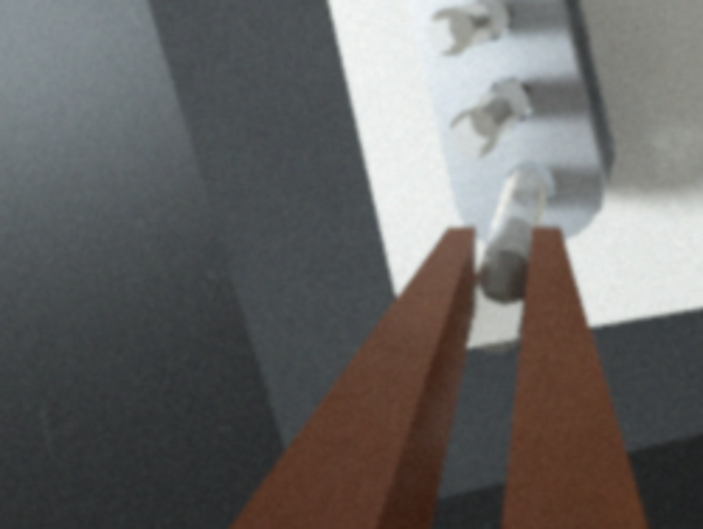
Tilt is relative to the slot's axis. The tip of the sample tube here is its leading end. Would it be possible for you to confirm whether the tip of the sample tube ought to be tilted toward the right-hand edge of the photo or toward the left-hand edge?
It ought to be tilted toward the right-hand edge.
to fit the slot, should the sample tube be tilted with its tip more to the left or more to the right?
right
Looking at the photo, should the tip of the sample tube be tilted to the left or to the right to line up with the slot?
To the right.
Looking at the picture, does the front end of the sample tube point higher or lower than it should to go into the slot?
higher
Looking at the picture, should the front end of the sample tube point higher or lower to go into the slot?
lower
